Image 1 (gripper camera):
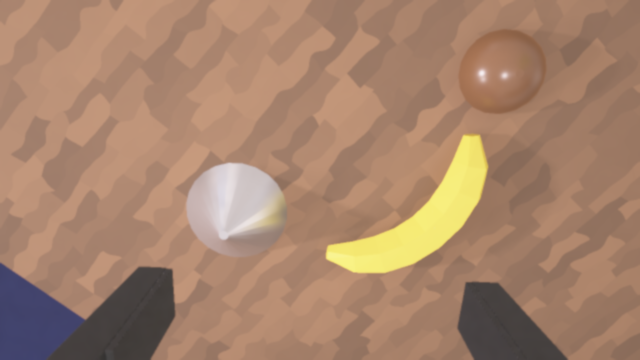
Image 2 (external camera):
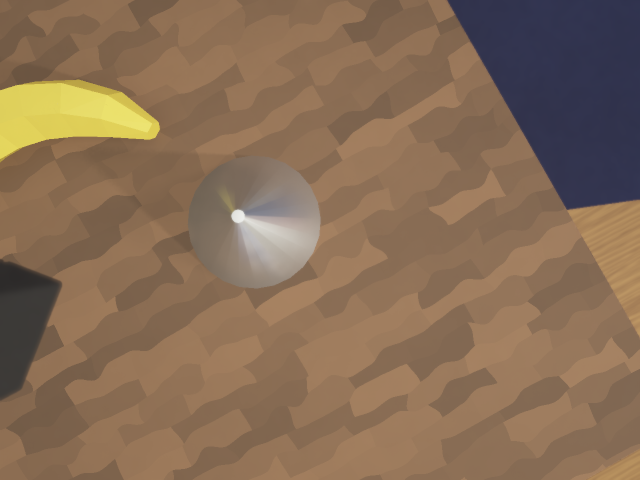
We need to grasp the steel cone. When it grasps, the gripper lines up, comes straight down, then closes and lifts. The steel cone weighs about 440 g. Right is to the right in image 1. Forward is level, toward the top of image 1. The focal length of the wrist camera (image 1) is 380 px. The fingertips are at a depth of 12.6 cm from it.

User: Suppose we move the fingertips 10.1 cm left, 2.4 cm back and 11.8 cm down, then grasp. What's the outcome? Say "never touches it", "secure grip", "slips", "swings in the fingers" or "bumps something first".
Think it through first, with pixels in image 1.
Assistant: Open fingertips: (87, 221) and (235, 228)
Their height above the table: 2.4 cm
Way in: a finger hits the steel cone at (232, 234).
Answer: bumps something first
